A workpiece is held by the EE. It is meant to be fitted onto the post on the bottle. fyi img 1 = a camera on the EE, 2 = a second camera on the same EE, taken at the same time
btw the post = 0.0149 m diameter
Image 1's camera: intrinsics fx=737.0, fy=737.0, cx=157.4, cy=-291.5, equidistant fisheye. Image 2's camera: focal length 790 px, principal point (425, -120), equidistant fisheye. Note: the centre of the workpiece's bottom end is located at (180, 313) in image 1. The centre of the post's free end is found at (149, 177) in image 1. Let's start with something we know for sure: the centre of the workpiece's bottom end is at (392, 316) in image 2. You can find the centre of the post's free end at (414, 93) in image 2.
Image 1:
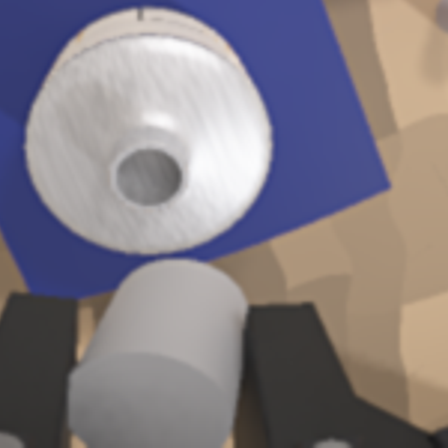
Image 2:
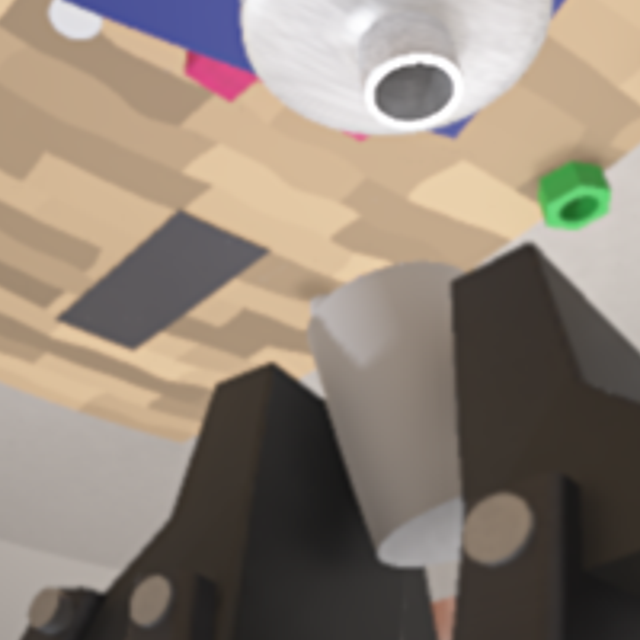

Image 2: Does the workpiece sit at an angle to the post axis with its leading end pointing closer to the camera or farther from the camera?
farther
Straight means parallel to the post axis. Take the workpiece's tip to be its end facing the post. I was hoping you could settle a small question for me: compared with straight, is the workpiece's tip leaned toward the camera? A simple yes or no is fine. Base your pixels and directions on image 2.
No
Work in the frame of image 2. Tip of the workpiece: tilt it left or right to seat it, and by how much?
Right by 11°
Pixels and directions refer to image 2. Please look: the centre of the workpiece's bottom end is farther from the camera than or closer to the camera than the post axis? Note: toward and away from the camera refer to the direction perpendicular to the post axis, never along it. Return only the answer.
closer
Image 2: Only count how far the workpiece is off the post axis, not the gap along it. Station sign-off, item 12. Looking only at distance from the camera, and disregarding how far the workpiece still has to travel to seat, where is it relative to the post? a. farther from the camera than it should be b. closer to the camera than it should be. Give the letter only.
b
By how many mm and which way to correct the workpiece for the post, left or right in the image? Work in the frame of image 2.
7.5 mm right
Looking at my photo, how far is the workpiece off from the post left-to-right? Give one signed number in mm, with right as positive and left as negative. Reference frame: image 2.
-7.5 mm
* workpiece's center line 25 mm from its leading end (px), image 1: (147, 410)
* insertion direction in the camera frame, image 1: [-0.02, 0.25, 0.97]
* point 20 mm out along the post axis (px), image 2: (437, 199)
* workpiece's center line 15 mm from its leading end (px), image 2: (439, 430)
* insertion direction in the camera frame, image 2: [-0.15, -0.47, 0.87]
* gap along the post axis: 3.81 cm
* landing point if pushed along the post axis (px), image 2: (359, 83)
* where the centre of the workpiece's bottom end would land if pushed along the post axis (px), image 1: (171, 211)
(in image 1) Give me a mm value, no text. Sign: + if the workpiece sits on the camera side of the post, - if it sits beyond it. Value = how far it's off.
-7.4
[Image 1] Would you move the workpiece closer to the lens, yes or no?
Yes
